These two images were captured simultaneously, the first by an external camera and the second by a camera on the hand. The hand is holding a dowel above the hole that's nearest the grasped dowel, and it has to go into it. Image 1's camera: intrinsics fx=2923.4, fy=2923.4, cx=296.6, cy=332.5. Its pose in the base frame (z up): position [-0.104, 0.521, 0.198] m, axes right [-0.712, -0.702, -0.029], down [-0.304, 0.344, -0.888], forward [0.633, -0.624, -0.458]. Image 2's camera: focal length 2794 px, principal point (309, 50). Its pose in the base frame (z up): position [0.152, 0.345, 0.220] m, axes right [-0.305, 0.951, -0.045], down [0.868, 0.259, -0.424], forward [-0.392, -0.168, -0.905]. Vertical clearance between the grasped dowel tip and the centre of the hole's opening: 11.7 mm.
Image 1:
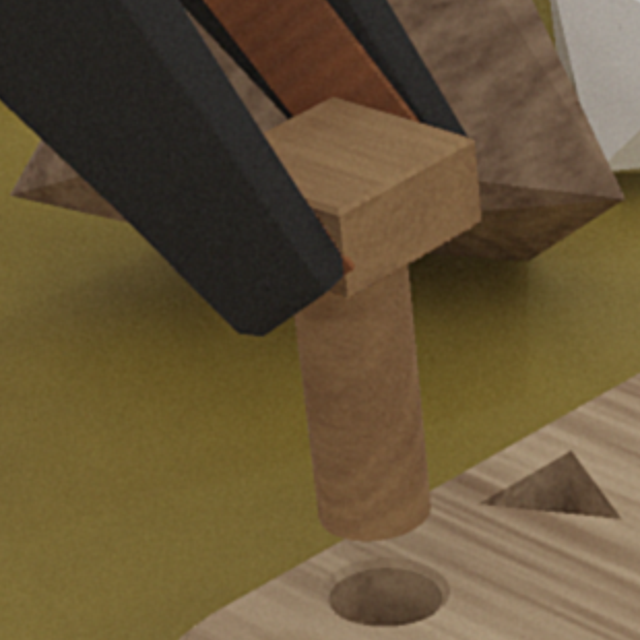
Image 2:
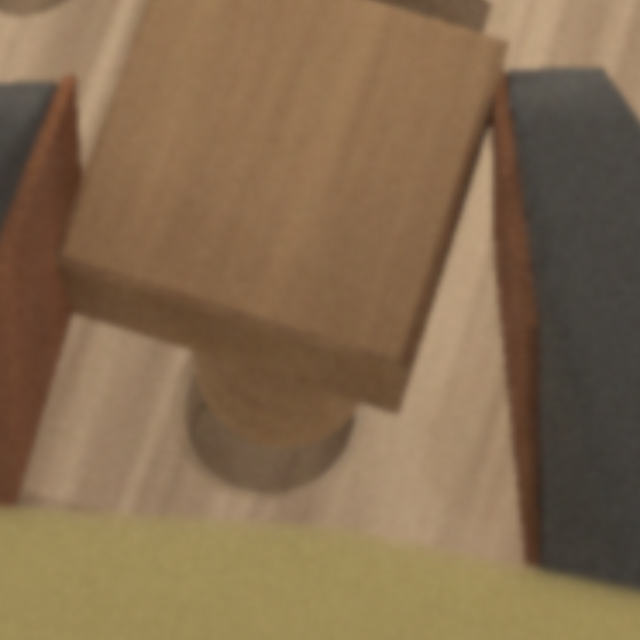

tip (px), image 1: (374, 510)
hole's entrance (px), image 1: (385, 591)
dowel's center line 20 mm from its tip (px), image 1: (358, 356)
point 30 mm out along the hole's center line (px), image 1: (381, 362)
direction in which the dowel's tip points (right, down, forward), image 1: [0.10, 0.87, 0.47]
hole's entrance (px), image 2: (269, 406)
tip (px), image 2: (283, 359)
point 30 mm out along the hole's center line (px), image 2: (243, 266)
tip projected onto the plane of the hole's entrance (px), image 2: (292, 410)
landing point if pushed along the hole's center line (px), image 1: (376, 598)
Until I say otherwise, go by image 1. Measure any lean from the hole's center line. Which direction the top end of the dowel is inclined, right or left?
It is inclined to the left.
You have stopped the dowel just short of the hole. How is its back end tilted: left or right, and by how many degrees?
Left, 4°
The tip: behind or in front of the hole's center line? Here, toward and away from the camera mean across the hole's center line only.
in front
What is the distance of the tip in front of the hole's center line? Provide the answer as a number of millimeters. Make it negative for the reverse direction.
1.4
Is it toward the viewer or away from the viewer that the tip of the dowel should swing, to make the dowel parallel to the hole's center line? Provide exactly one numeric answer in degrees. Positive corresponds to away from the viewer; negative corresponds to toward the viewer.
-1
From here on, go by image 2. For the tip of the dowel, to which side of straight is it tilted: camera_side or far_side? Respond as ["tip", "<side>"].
["tip", "far_side"]
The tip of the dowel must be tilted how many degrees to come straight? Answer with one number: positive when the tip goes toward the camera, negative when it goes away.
+4°
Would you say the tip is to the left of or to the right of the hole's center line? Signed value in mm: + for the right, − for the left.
1.6
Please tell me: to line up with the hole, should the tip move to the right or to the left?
left
